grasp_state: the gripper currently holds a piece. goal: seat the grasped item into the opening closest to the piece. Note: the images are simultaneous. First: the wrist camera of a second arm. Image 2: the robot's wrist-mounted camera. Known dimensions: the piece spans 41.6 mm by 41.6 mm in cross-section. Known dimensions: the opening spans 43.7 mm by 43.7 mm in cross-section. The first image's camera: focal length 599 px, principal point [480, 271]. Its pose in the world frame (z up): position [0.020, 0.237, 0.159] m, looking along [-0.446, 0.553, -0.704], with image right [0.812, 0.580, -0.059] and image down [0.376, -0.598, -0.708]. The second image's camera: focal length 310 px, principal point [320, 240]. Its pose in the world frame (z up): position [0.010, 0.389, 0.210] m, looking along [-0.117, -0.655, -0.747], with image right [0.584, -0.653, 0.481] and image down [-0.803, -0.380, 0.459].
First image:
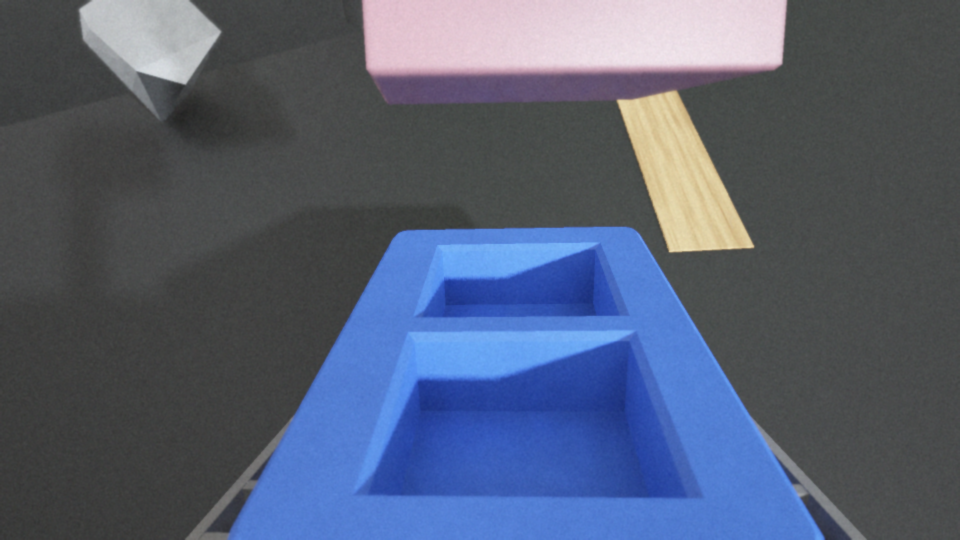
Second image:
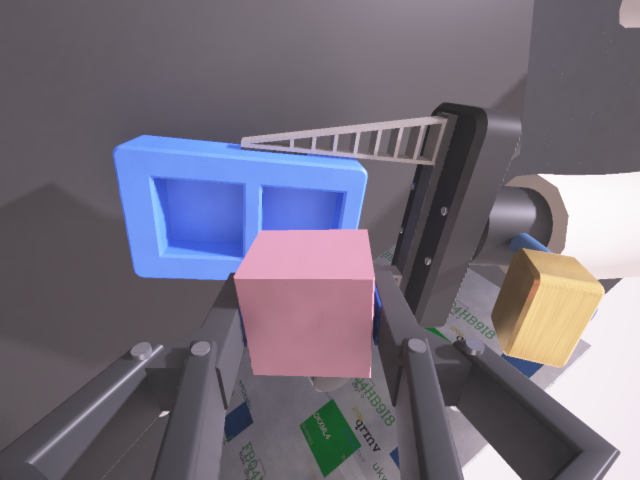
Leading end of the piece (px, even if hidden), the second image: [315, 274]
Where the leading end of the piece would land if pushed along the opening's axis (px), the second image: [306, 224]
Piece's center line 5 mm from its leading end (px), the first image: [538, 50]
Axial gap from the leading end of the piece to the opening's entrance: 5.01 cm
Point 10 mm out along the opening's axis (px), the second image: [301, 235]
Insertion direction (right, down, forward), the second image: [-0.11, -0.47, 0.88]

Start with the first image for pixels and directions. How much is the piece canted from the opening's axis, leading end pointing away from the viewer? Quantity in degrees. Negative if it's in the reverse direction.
-10.4

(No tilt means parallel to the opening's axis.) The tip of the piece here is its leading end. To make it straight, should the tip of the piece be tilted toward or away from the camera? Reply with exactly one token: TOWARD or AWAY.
AWAY

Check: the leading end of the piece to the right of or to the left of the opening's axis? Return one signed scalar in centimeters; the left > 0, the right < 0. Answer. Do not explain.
-0.25

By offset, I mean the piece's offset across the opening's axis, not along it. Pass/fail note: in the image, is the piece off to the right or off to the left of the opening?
Off to the right
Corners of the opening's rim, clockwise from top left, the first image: [414, 335], [629, 334], [689, 490], [366, 487]

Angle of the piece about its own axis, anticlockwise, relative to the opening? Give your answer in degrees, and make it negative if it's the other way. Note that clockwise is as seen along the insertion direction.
9.4
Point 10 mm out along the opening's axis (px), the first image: [522, 344]

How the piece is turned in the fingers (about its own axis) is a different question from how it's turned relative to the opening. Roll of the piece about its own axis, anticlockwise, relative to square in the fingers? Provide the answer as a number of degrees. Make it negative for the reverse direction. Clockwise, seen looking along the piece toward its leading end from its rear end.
2.7

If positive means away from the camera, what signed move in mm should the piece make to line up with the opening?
+3.3 mm

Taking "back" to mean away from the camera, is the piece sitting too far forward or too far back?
too far forward
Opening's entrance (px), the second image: [300, 227]
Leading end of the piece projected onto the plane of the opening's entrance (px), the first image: [537, 408]
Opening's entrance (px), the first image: [522, 396]
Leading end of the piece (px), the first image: [538, 90]
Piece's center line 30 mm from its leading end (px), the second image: [308, 324]

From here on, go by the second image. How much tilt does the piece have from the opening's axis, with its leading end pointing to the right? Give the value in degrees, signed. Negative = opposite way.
10.1

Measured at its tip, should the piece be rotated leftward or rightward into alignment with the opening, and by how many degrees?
Leftward, 10.1°
